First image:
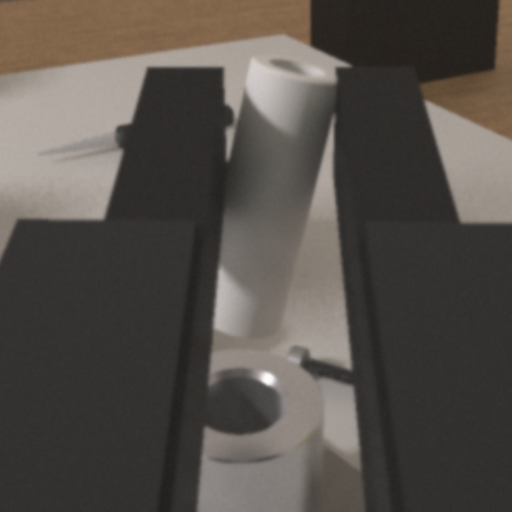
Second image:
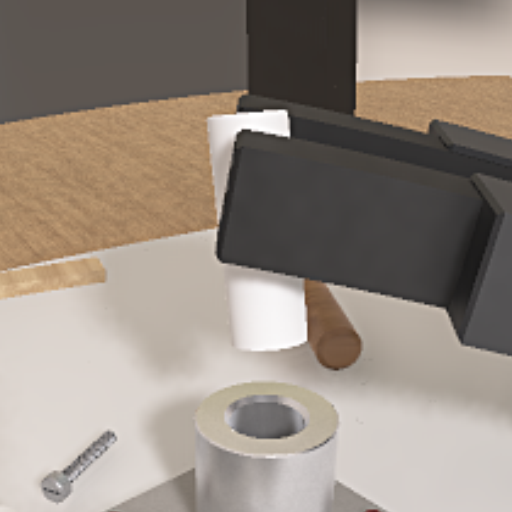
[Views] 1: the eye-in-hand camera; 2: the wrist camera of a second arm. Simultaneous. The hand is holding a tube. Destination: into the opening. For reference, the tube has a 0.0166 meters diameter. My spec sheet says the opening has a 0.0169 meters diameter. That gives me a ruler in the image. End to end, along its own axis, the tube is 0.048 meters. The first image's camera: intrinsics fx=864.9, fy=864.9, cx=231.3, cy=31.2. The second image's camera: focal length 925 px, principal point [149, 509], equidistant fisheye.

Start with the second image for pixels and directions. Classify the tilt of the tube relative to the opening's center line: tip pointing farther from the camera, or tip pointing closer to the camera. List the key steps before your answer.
If it were straight, the tube would be seen about 64° from end-on
It's seen about 76° from end-on
Its tail end leans 76 - 64 = 12° farther from the camera, so its tip points closer to the camera
Answer: Closer
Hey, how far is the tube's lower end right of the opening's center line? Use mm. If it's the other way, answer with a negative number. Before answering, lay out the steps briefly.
Tip at [269, 340], opening at [267, 416]
Gap along the axis ≈ 18.9 mm
Pushed straight in, it lands at [267, 416]
Its miss has a component of 0.4 px right
Scale that way ≈ 4.45 px/mm
Offset = 0.4 / 4.45 = 0.1 mm
Answer: +0.1
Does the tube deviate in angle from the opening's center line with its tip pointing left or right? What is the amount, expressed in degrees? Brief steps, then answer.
Tip at [269, 340]
30 mm back along its center line: [256, 201]
If it were straight, that would be at [270, 207]
The difference has a component of 15.1 px left
At about 4.94 px/mm, that's 15.1 / 4.94 = 3.1 mm
Its tail end leans asin(3.1 / 30) = 6° that way, so its tip points right
Answer: Right, 6°
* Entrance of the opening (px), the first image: [239, 399]
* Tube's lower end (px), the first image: [238, 314]
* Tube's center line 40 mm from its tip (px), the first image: [286, 112]
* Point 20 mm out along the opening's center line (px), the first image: [238, 308]
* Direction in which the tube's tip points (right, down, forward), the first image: [-0.21, 0.96, 0.17]
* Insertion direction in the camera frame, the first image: [0.01, 0.97, 0.26]
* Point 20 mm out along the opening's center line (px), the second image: [268, 335]
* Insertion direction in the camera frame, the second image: [0.05, 0.80, 0.60]
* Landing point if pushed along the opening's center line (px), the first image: [239, 399]
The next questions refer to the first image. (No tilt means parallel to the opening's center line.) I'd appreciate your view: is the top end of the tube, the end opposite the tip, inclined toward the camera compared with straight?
No
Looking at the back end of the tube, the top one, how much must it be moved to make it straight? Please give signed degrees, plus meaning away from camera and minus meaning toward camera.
-5°
